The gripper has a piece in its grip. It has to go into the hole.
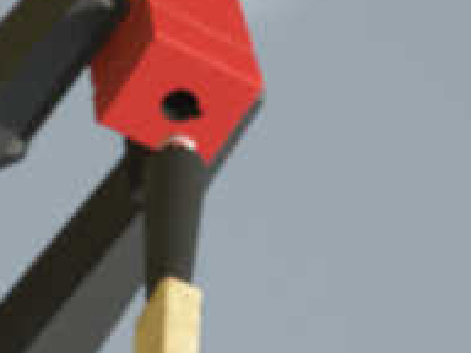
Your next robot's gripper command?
Swing the piece's back end 7° right and 6° to the far side, pivoting on its leading end. Turn it 4° clockwise, as seen from its back end. Shift the piece 1 mm right and 1 mm to the far side. Then push it straight in.

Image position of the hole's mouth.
x=179, y=105

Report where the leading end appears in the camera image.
x=176, y=148

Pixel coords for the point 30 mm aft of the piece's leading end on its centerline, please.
x=166, y=322

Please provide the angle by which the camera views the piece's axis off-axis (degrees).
30°

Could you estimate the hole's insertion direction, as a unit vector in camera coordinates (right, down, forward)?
[-0.12, -0.70, 0.70]

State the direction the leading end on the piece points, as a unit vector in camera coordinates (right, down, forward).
[0.02, -0.64, 0.77]

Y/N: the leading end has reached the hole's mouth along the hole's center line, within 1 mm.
No

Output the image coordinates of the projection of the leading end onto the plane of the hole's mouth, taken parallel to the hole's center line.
x=167, y=102
